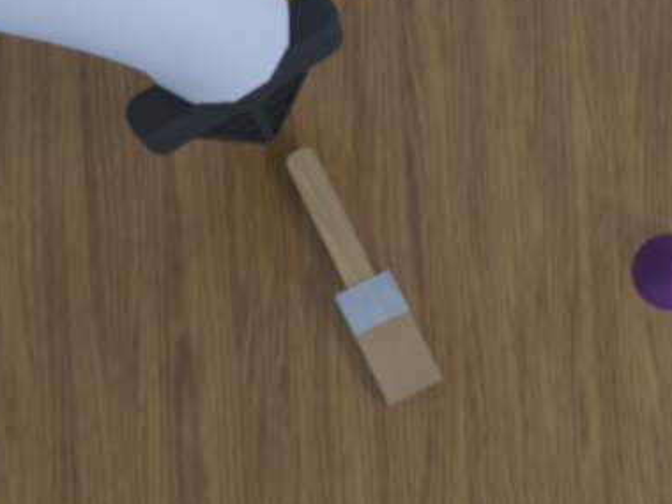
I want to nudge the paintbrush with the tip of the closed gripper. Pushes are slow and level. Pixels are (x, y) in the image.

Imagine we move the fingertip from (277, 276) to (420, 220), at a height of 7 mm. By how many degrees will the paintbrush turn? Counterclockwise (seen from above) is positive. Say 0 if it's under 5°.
-43
